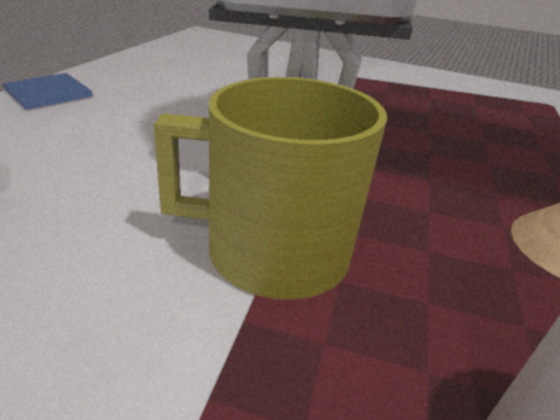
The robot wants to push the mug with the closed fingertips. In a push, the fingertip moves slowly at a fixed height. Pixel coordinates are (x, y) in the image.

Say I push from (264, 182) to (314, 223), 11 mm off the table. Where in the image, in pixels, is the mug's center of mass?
(274, 195)

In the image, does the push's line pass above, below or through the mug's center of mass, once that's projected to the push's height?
Above it

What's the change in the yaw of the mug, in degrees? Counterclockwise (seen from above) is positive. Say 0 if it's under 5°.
-43
